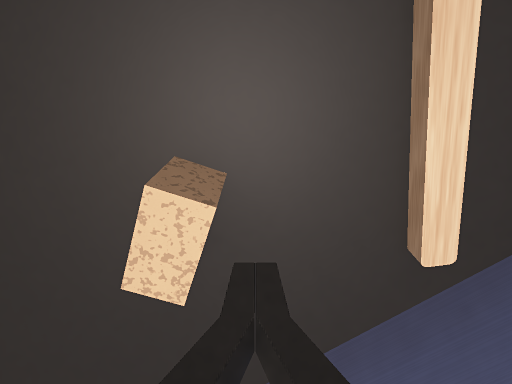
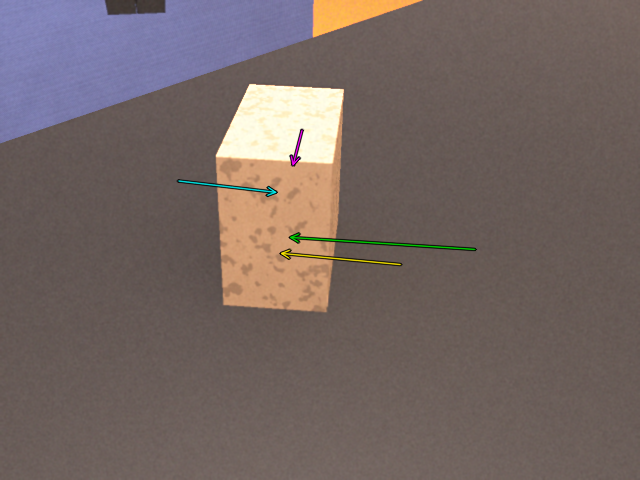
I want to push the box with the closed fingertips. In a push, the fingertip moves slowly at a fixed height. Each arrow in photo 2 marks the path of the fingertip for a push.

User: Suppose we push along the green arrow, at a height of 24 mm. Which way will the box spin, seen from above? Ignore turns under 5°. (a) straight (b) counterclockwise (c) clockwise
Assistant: c

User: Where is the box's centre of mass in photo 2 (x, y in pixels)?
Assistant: [286, 192]
